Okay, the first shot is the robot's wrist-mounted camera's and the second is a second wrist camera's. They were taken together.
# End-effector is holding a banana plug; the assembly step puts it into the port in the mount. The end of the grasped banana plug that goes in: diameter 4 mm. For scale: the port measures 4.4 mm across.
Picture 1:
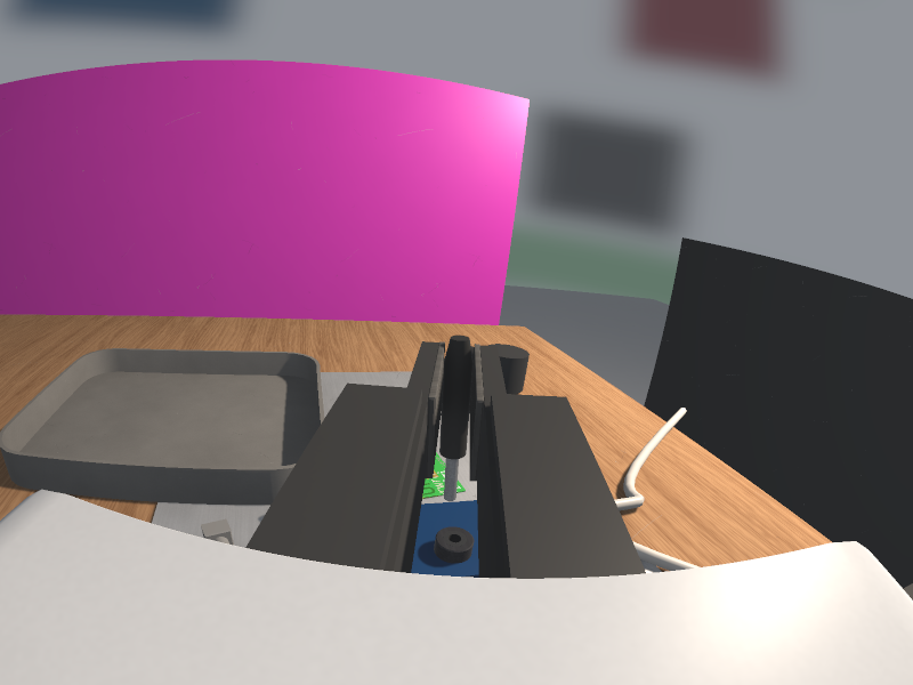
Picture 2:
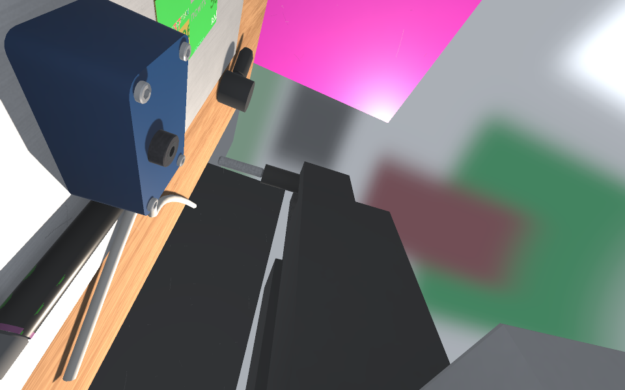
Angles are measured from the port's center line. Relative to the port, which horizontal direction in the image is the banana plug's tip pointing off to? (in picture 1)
Right
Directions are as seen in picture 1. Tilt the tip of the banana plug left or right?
Left
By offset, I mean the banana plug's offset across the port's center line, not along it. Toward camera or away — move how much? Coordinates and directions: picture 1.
1 mm away from the camera.
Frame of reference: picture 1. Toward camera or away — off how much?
1 mm toward the camera.
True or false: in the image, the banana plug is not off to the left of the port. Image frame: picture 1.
False
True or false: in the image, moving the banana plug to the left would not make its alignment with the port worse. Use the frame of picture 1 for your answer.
False
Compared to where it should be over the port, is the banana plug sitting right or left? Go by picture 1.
left
